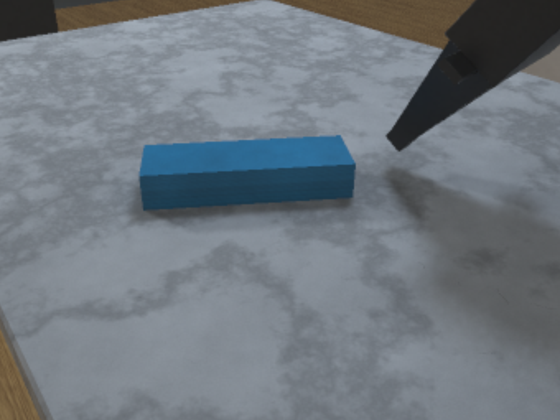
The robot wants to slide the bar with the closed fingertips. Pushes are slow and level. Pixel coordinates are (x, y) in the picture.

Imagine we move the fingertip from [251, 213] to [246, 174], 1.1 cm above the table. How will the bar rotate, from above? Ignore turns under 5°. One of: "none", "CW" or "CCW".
none

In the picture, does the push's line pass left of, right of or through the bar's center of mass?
Through it

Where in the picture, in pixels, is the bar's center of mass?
[246, 171]

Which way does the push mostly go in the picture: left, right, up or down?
up
